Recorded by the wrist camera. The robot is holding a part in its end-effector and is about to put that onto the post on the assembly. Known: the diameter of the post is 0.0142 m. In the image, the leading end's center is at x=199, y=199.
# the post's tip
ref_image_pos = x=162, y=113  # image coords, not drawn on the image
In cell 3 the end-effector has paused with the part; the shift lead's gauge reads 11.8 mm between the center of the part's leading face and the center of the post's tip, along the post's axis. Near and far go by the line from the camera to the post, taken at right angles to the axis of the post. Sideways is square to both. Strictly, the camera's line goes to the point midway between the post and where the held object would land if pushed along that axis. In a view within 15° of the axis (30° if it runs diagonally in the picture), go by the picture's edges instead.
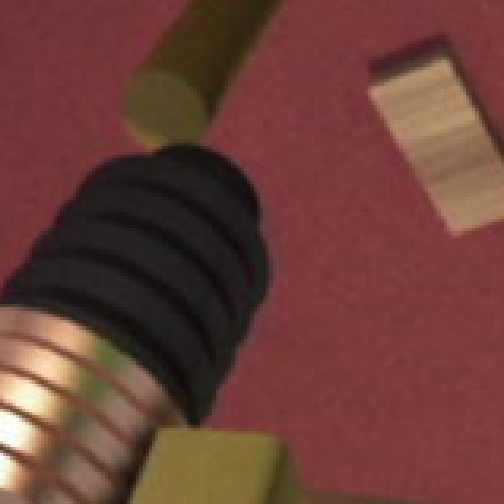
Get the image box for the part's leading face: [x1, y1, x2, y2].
[139, 141, 261, 252]
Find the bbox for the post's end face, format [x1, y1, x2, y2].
[118, 71, 206, 154]
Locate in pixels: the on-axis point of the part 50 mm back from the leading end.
x=40, y=464
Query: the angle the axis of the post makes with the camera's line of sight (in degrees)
37°
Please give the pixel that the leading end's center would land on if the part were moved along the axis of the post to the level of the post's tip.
x=223, y=154
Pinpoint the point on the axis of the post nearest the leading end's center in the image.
x=134, y=155
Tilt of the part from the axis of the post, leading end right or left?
right
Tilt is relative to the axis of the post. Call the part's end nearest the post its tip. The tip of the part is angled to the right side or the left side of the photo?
It is angled to the right side.
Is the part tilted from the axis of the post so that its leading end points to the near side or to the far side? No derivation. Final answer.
near side
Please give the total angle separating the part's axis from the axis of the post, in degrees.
4°
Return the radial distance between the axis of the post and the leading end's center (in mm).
11 mm
